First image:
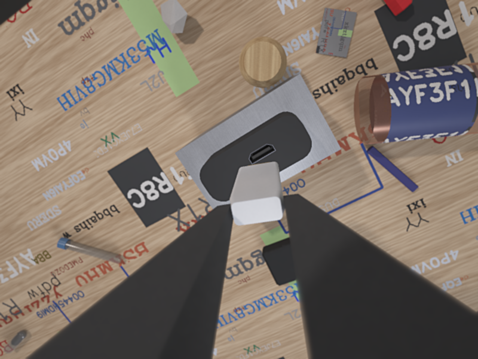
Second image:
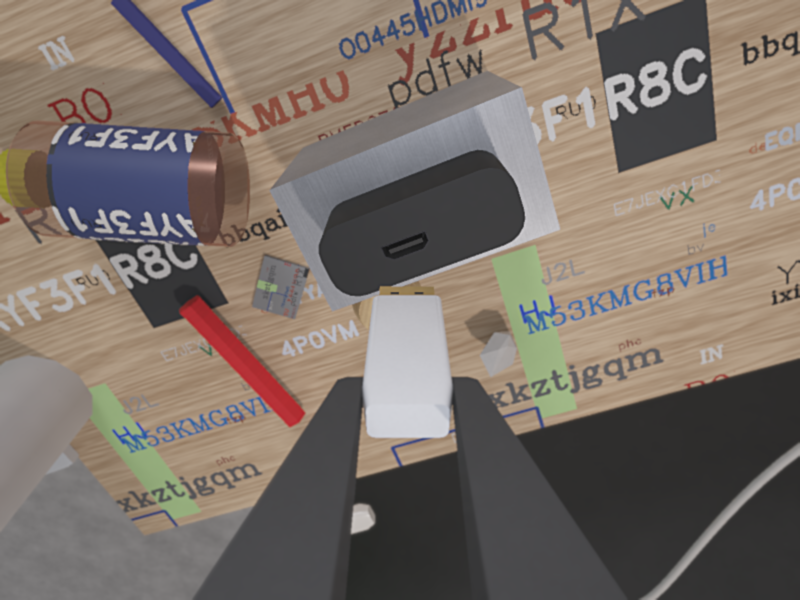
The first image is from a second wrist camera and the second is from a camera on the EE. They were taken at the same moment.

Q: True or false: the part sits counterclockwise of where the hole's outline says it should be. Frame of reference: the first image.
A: False.
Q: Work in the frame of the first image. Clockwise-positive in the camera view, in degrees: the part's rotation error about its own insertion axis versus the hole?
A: 21°
